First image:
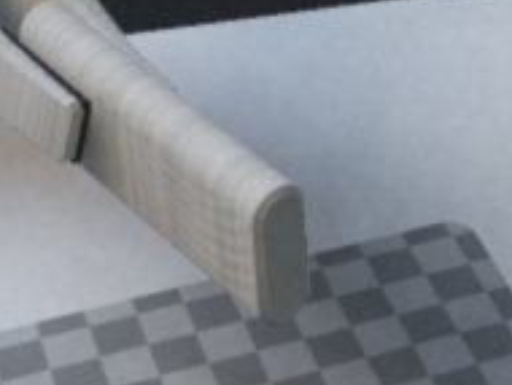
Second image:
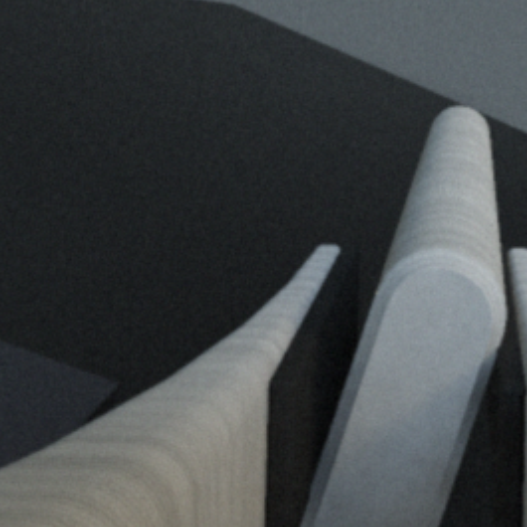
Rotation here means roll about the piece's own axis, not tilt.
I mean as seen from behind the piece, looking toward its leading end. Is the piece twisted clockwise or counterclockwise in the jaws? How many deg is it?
17 deg clockwise
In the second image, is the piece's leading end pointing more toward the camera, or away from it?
away
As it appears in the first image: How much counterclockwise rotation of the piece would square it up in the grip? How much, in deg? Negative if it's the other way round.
-17
